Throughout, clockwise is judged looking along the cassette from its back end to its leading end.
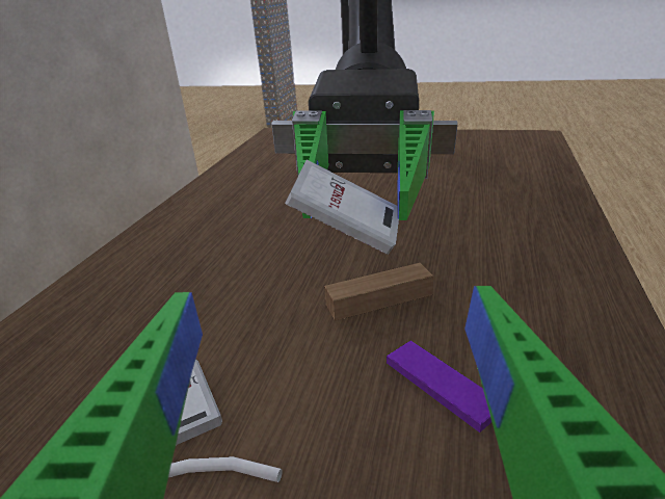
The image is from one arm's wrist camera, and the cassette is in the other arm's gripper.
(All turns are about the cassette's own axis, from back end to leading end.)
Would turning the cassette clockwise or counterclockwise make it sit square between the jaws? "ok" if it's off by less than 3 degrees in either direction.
clockwise
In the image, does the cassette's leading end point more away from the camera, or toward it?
toward
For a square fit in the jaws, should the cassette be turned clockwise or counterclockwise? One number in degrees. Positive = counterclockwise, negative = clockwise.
-28
